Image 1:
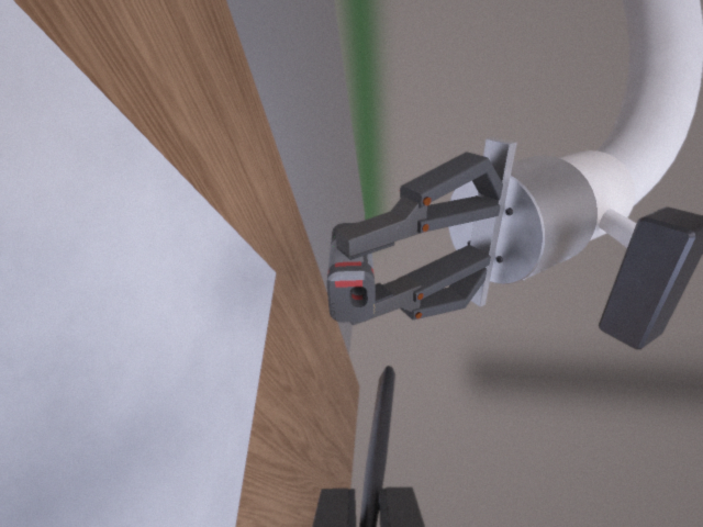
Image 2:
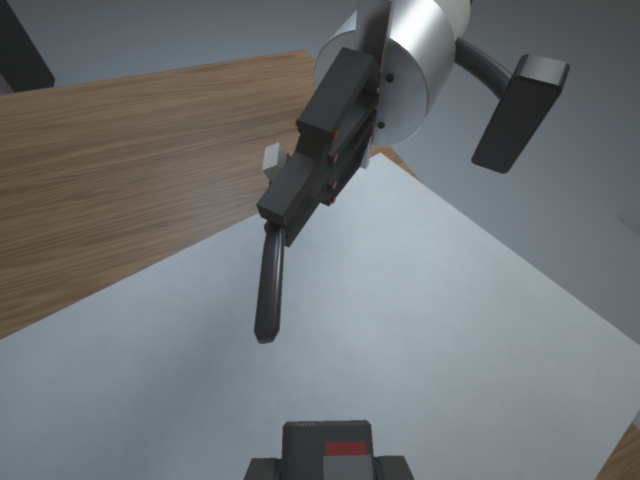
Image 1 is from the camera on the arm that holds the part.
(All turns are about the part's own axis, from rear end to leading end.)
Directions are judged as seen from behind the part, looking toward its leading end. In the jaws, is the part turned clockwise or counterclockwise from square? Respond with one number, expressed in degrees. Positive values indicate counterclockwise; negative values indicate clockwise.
-22

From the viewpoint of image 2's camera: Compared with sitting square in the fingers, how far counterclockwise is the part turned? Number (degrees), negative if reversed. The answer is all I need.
22

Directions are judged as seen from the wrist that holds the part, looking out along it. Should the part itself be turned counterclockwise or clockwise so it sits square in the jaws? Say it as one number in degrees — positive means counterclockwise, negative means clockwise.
22
